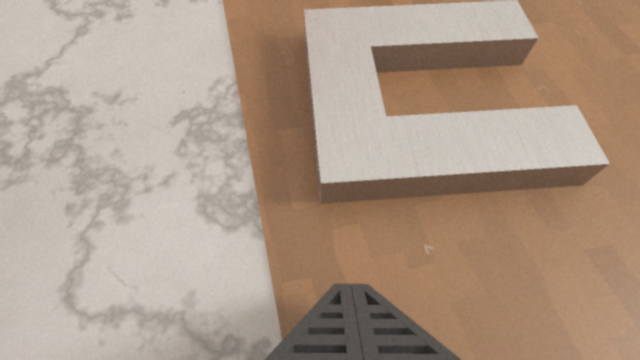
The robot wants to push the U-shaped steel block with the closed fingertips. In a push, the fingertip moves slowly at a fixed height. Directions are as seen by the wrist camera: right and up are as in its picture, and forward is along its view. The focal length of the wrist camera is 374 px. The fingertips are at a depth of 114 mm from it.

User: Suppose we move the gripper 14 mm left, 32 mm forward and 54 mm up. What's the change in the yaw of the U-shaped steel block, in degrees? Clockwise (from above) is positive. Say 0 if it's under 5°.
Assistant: 15

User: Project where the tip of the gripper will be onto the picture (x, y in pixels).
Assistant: (308, 139)

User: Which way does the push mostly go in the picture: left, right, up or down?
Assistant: up

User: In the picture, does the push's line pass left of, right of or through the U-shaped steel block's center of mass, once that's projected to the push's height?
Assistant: Left of it
